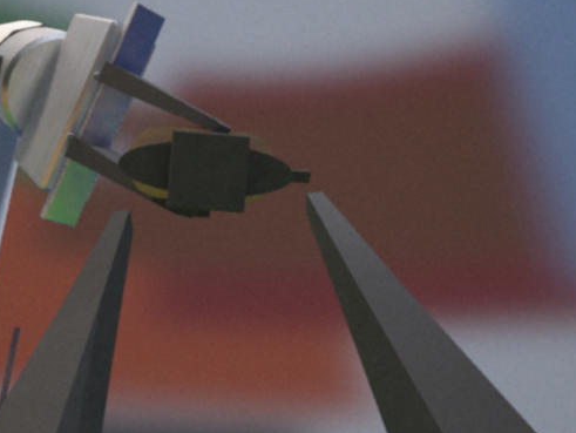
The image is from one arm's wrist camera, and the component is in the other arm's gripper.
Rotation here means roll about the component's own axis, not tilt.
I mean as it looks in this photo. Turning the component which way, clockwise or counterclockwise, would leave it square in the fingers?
clockwise
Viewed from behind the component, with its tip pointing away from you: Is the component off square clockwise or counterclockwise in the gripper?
clockwise
